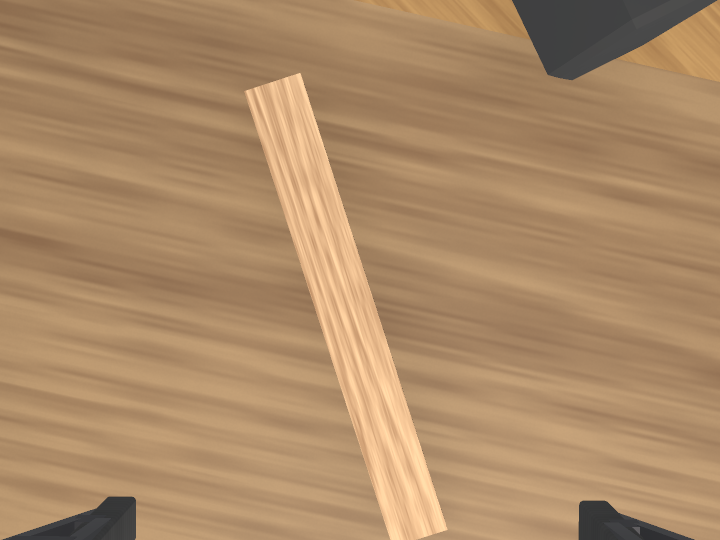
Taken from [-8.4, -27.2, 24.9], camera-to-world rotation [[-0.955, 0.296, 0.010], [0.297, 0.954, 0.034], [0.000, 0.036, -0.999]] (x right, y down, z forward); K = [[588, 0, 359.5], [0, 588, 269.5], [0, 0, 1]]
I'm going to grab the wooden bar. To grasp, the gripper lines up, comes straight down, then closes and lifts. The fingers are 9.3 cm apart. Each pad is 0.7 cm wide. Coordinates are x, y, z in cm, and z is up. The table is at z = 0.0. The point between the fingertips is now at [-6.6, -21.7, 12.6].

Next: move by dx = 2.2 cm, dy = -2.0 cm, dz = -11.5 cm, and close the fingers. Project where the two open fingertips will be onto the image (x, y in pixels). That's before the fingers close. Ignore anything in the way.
[176, 358] and [405, 360]

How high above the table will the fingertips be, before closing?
1.2 cm

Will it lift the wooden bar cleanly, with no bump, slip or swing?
Yes.
